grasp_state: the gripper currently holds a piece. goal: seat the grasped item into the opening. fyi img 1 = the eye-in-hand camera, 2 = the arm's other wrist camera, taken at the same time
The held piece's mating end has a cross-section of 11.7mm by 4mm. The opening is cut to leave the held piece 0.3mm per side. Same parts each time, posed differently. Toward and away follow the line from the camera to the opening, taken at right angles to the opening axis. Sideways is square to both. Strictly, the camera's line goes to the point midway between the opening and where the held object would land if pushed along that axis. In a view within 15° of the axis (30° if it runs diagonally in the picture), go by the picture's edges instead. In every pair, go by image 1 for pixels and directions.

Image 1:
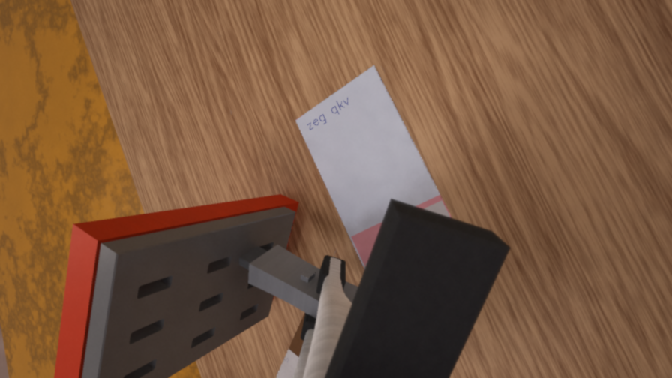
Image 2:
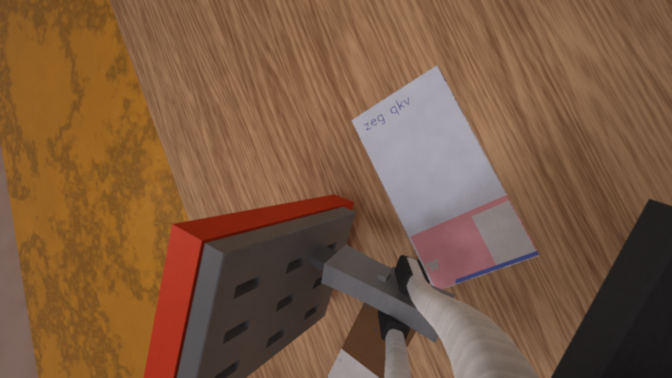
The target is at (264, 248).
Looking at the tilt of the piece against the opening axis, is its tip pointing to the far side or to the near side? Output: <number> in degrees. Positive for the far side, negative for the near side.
0
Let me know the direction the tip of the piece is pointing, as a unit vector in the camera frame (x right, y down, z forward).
[-0.85, -0.33, 0.41]

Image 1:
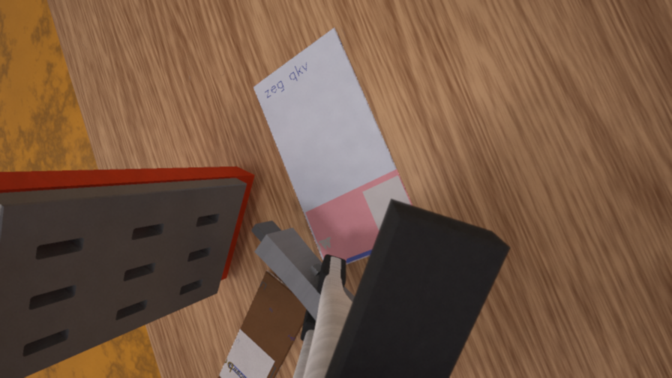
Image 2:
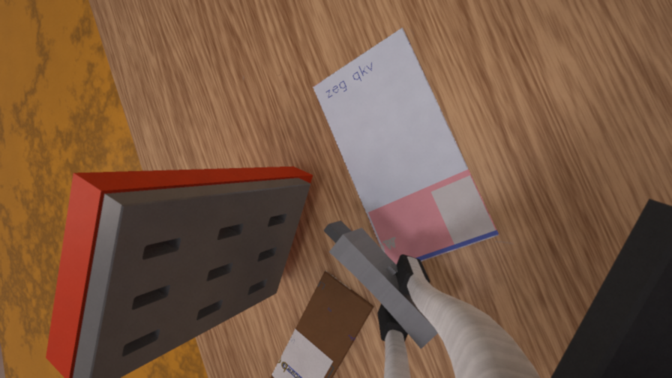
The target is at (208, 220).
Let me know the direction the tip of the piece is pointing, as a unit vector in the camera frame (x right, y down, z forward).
[-0.68, -0.65, 0.33]

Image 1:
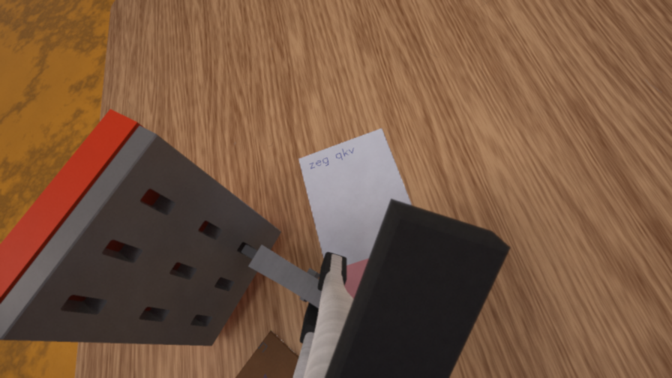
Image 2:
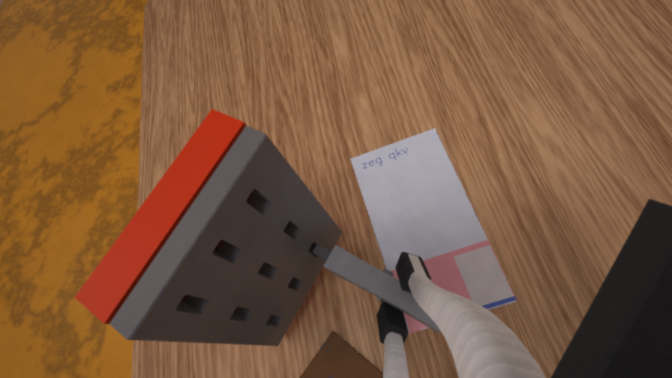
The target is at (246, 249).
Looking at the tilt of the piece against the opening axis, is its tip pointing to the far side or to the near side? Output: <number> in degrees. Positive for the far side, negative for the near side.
0
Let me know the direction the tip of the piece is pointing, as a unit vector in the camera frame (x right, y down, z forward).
[-0.84, -0.38, 0.40]

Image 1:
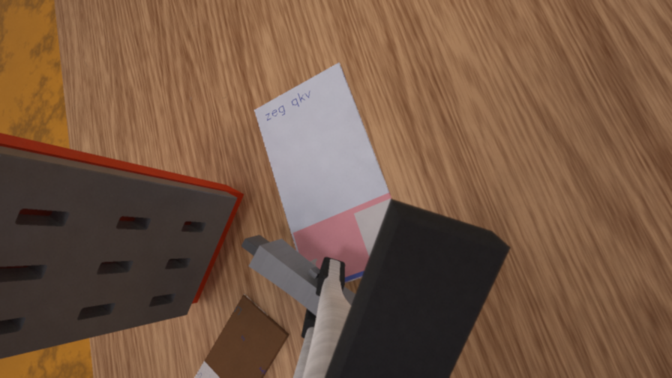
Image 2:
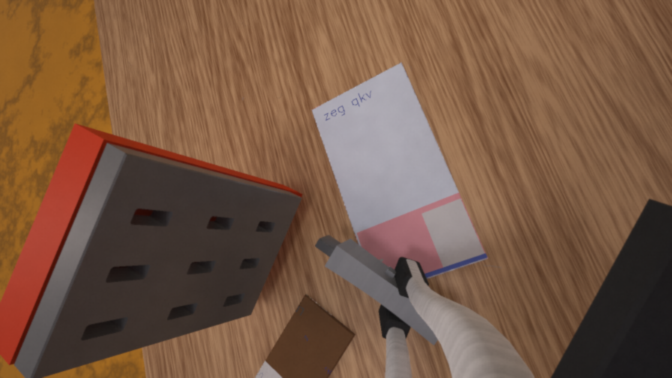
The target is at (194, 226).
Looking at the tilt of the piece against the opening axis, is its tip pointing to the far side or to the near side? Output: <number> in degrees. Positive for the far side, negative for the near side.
-9
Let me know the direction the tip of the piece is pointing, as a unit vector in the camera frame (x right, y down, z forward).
[-0.81, -0.52, 0.28]
